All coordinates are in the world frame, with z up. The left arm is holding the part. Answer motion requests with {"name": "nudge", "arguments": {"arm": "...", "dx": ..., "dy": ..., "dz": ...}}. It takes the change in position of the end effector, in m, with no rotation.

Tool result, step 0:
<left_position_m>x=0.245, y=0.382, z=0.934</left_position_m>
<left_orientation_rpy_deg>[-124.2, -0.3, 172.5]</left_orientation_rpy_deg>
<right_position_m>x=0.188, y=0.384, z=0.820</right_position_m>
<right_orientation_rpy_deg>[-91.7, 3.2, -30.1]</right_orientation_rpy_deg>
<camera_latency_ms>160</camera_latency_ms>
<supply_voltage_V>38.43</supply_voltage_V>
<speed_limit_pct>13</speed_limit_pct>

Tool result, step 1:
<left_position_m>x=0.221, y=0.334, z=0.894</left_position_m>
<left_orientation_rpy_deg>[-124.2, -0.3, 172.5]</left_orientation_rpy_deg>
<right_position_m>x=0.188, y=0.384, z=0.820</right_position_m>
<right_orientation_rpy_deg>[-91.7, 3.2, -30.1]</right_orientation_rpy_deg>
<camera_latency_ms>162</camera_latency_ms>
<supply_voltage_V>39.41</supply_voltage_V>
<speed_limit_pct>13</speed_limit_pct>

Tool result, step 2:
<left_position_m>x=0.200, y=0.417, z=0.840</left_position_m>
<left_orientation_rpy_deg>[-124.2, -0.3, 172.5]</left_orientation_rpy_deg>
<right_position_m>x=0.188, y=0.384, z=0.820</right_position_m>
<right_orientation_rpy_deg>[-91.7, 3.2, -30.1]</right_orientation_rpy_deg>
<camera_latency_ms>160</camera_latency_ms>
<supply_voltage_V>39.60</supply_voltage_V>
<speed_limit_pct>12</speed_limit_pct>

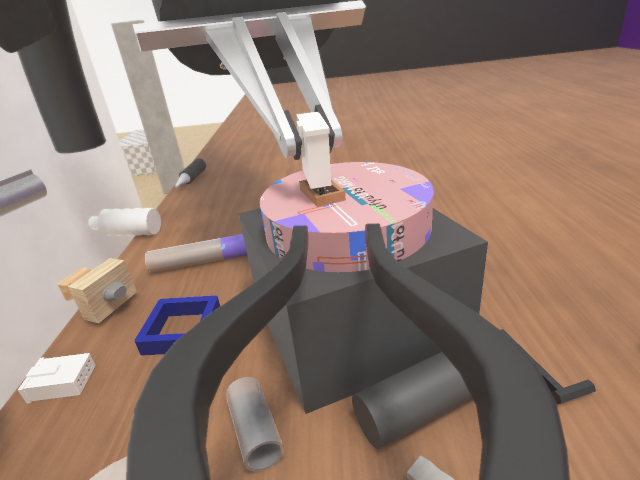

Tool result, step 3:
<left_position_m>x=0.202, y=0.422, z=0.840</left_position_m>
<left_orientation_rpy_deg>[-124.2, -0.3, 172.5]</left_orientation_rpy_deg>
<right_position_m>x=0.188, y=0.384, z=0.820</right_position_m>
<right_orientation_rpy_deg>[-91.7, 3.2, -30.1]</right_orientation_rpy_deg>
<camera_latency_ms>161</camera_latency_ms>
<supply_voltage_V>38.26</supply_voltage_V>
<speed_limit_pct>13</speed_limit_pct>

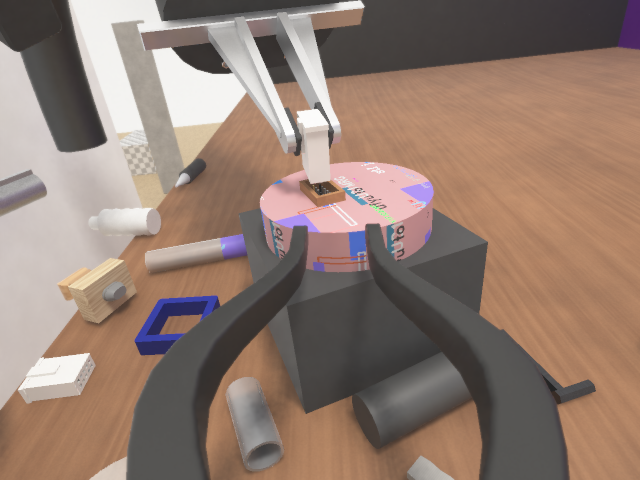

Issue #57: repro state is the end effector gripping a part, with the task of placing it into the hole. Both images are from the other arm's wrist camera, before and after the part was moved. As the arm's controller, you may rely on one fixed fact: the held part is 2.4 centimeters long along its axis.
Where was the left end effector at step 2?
x=0.200, y=0.417, z=0.840

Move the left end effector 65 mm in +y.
{"name": "nudge", "arguments": {"arm": "left", "dx": 0.000, "dy": 0.065, "dz": 0.000}}
